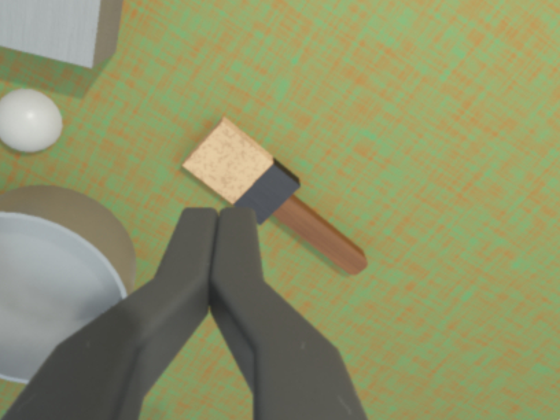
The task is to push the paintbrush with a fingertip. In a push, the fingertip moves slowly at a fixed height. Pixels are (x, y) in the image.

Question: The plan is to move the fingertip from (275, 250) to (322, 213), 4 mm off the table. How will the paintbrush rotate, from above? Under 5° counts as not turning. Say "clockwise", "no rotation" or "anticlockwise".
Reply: anticlockwise
